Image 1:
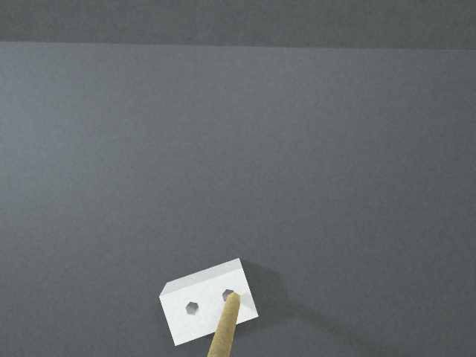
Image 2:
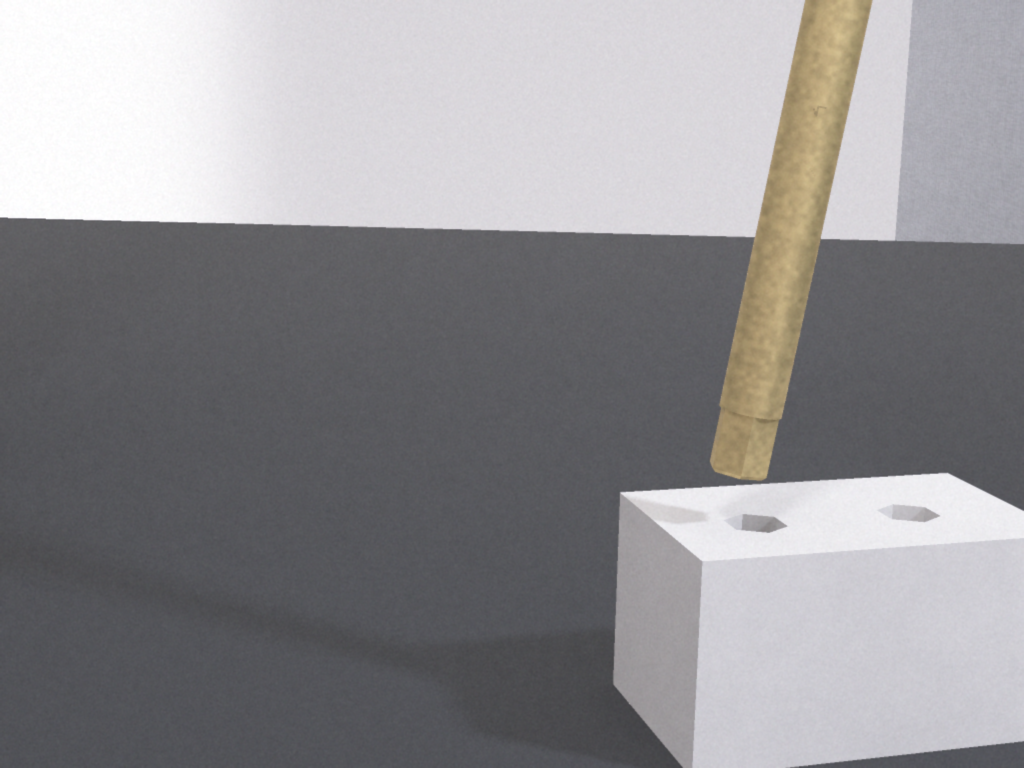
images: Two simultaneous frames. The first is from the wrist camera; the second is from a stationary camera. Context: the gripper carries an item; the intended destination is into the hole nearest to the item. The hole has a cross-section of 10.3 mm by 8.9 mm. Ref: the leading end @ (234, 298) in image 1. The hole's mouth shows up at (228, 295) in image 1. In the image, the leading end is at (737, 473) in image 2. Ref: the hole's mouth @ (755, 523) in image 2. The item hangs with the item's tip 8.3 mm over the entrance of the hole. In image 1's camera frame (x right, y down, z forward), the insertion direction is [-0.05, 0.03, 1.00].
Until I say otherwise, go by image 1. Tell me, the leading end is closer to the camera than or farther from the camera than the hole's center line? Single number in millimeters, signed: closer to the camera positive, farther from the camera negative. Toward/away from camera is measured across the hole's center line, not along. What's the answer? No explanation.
0

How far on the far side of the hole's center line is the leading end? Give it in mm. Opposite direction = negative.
0

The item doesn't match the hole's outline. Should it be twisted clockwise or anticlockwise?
anticlockwise

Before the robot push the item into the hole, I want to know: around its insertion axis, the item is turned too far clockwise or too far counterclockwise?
Too far clockwise

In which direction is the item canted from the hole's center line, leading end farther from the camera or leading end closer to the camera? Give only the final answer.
Closer

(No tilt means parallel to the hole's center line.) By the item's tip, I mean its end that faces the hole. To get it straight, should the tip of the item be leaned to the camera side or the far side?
Lean it 2° to the far side.

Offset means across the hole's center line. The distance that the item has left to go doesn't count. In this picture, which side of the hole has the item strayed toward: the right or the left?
It has strayed toward the right.

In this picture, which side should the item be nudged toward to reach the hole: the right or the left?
It should be nudged toward the left.

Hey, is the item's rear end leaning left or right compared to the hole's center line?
Left

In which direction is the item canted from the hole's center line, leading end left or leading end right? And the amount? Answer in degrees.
Right, 10°
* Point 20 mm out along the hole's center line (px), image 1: (229, 305)
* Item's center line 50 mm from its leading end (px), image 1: (224, 334)
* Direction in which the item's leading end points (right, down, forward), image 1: [0.12, -0.03, 0.99]
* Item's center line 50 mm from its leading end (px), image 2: (805, 156)
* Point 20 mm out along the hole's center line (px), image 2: (762, 400)
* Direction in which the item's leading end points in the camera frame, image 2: [-0.18, 0.97, 0.16]
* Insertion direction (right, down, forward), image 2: [-0.02, 0.98, 0.21]
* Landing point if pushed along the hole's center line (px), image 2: (734, 524)
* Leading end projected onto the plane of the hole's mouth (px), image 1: (233, 294)

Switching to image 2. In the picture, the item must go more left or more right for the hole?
More right

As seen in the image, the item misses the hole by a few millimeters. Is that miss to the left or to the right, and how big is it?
To the left, 3 mm
